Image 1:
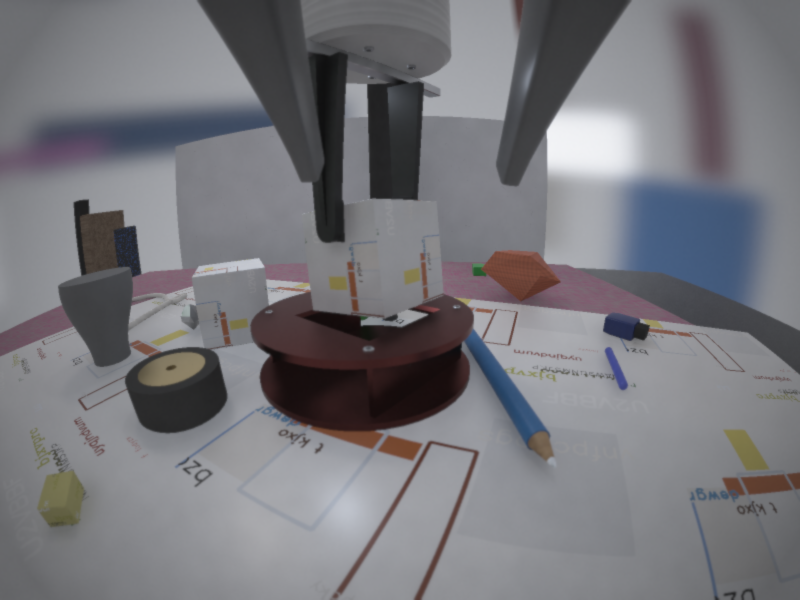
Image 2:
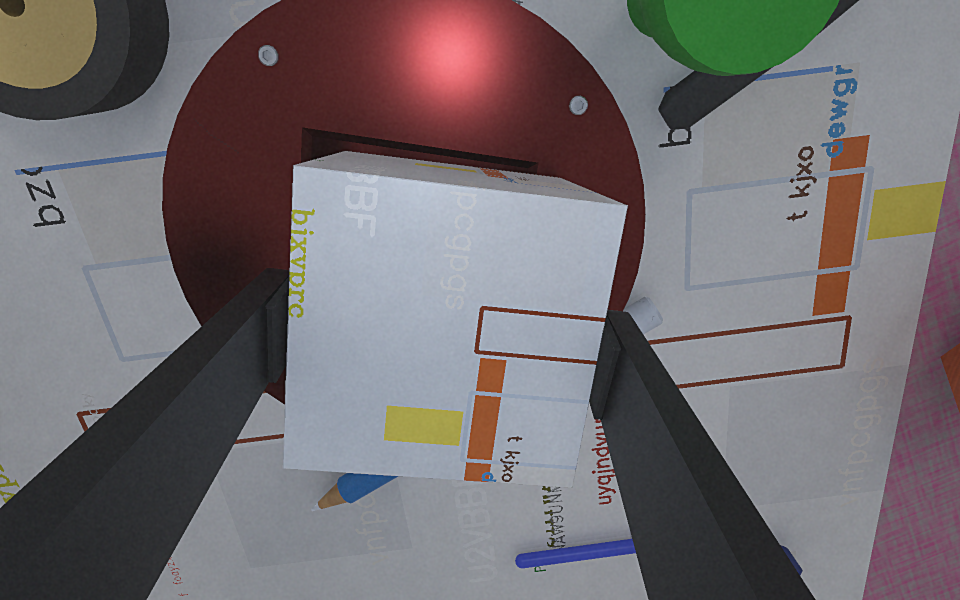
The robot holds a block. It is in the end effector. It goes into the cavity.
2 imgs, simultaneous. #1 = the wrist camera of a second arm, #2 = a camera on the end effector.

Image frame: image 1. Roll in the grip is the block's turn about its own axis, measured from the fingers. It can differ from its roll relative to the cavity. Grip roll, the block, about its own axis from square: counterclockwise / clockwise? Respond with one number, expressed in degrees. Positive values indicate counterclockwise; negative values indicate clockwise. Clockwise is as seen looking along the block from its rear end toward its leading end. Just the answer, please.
0
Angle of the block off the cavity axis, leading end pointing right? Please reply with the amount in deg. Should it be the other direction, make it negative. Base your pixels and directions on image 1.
4
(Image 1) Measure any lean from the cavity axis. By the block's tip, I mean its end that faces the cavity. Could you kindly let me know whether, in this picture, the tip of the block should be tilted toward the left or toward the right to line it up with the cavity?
The tip should be tilted toward the left.
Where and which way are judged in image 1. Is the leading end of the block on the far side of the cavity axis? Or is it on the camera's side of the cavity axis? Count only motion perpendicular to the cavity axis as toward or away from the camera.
Far side
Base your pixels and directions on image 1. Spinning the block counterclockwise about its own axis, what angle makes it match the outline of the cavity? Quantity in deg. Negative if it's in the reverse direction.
-1
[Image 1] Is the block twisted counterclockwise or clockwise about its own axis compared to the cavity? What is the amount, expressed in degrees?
Counterclockwise, 1°
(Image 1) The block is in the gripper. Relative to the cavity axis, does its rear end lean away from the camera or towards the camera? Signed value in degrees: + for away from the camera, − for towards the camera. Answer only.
5
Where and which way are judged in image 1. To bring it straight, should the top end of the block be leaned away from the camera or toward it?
Lean it 5 degrees toward the camera.
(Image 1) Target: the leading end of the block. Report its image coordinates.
(379, 302)
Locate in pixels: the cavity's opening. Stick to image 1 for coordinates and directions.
(367, 312)
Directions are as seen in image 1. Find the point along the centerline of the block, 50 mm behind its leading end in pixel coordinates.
(370, 211)
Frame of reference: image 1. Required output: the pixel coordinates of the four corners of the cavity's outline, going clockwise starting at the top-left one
(299, 315), (366, 294), (435, 309), (369, 338)
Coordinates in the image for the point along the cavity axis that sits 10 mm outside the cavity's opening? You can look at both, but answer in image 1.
(366, 294)
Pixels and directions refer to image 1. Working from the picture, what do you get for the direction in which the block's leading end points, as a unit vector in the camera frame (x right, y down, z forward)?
[0.09, 0.97, 0.22]
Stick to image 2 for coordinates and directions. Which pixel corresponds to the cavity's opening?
(410, 257)
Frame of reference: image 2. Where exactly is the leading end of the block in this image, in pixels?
(443, 268)
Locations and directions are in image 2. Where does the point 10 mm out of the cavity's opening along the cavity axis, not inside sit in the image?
(407, 270)
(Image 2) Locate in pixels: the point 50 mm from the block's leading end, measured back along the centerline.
(446, 337)
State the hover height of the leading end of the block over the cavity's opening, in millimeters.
3 mm
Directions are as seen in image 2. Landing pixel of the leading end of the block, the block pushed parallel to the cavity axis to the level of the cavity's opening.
(443, 264)
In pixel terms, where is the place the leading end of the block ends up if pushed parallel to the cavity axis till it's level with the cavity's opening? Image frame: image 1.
(379, 308)
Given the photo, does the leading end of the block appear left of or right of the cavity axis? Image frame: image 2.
Right
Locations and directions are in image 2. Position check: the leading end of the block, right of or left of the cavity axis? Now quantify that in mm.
Right, 9 mm
